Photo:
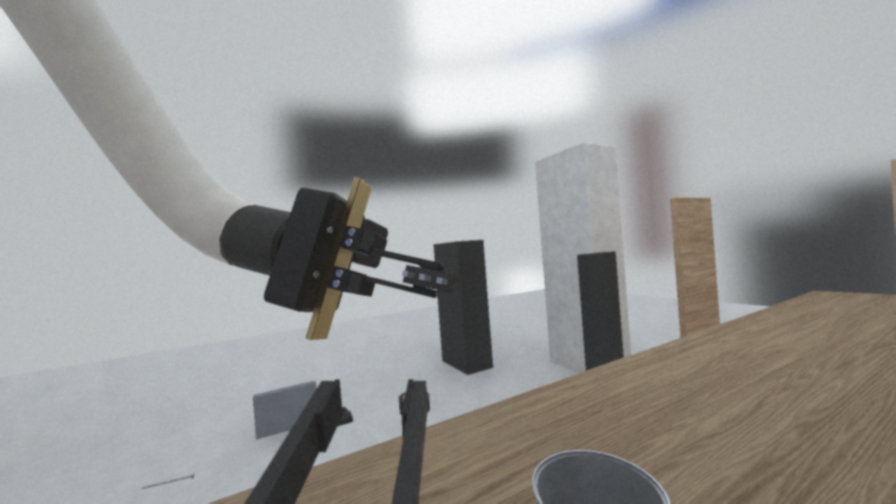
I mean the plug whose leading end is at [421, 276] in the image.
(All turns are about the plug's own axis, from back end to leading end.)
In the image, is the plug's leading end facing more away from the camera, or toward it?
Toward
